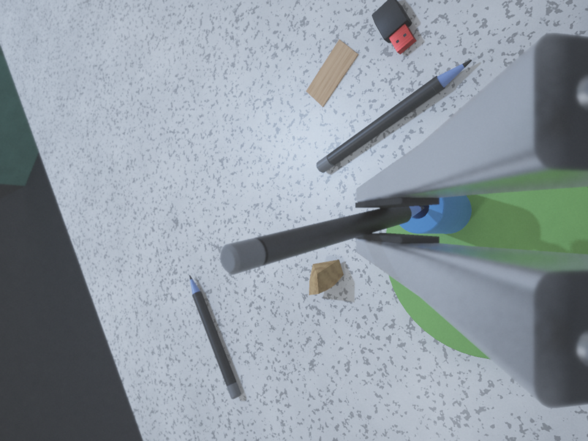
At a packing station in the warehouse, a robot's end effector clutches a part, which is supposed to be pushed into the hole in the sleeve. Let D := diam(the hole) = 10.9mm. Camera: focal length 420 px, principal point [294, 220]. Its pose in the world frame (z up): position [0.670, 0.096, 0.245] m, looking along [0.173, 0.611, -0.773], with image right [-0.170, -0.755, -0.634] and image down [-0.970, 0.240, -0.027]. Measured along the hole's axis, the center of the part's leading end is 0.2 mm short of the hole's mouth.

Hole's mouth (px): [417, 207]
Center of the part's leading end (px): [423, 207]
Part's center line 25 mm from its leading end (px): [394, 215]
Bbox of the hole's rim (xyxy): [406, 195, 428, 218]
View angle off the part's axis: 29 degrees
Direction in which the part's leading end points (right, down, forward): [0.70, -0.15, 0.70]
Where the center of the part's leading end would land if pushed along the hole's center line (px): [423, 207]
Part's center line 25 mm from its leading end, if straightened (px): [399, 204]
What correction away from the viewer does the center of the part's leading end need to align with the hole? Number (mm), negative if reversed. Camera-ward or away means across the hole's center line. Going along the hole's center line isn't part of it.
3.0
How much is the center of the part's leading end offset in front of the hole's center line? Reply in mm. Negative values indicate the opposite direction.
3.0
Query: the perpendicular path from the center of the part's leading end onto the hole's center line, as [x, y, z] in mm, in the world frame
[1.1, 2.8, 0.0]
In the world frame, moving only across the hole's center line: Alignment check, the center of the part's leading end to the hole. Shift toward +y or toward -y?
+y
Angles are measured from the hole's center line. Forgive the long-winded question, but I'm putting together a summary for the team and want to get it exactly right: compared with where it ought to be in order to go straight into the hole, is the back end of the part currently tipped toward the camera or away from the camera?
Away
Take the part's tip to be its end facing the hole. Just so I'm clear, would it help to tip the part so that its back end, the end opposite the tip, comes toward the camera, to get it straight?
Yes
